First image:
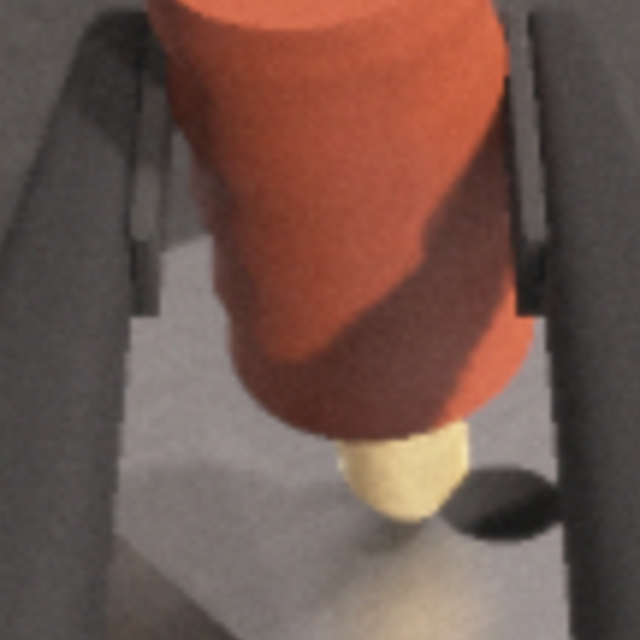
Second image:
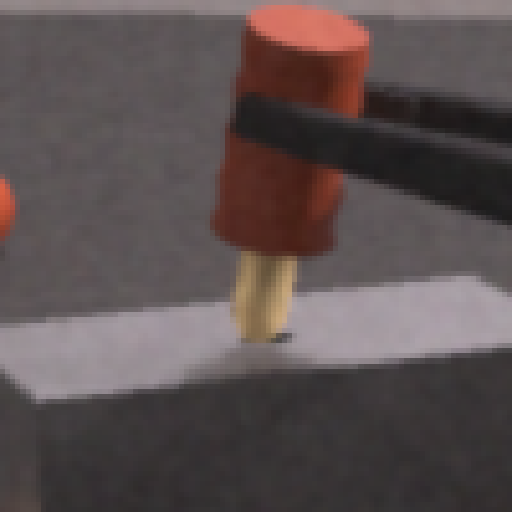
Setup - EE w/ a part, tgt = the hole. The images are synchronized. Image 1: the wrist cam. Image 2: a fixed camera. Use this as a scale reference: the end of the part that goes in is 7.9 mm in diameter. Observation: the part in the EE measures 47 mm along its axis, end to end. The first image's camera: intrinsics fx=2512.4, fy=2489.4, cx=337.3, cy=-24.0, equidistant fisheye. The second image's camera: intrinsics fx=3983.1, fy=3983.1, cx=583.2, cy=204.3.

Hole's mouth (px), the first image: (500, 503)
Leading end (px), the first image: (410, 491)
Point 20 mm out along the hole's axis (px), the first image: (512, 239)
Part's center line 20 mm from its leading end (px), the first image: (373, 281)
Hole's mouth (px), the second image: (266, 337)
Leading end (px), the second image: (255, 336)
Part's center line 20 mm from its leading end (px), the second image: (277, 207)
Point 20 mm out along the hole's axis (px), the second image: (260, 200)
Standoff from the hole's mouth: 2 mm
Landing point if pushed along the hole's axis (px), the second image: (255, 346)
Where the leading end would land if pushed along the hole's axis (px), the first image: (409, 510)

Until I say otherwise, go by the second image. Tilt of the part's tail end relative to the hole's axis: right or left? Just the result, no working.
Right

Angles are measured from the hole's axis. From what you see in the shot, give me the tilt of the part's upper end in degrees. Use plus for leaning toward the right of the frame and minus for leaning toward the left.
11°

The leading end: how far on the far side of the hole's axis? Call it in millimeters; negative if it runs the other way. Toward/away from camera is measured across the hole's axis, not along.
-6

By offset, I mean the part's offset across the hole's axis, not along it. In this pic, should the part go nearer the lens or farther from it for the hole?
Farther

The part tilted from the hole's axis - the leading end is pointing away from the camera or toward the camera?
Away

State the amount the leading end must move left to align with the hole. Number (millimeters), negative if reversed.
-2

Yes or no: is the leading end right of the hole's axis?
No

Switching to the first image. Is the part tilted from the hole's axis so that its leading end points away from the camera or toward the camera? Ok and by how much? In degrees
15 deg away
